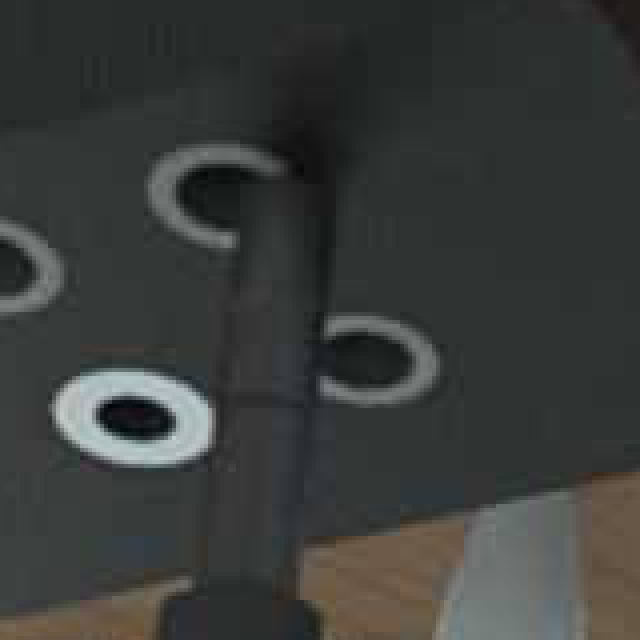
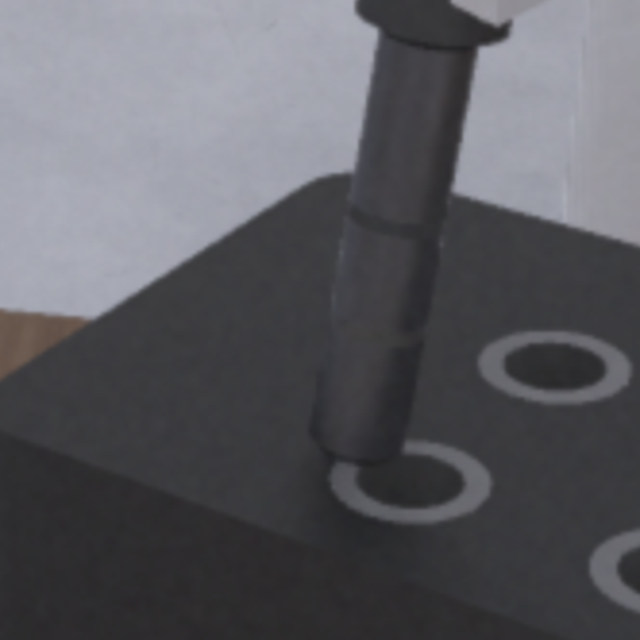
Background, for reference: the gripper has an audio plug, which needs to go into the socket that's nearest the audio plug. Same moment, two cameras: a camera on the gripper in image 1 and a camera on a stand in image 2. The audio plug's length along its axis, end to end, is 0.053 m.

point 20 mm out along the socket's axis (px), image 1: [185, 443]
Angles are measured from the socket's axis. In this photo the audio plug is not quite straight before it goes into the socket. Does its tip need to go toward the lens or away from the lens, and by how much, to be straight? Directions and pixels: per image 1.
Away from the lens, 9°
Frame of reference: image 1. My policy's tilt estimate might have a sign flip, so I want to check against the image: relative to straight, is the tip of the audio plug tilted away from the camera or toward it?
The tip is tilted toward the camera.
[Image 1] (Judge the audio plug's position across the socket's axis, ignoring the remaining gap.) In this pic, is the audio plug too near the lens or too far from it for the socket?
Too near
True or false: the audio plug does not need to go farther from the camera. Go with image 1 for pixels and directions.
False
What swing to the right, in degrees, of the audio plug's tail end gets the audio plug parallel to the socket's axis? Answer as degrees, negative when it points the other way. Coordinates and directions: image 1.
-2
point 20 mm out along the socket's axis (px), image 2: [419, 204]
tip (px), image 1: [291, 190]
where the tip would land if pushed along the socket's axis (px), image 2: [354, 457]
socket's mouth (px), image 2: [410, 481]
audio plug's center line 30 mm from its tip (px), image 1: [241, 617]
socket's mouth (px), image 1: [228, 197]
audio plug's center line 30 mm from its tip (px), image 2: [432, 20]
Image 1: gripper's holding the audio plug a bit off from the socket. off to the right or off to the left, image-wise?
to the right
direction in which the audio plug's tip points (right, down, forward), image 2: [-0.12, 0.93, 0.35]
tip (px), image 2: [354, 451]
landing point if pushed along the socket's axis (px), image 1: [292, 184]
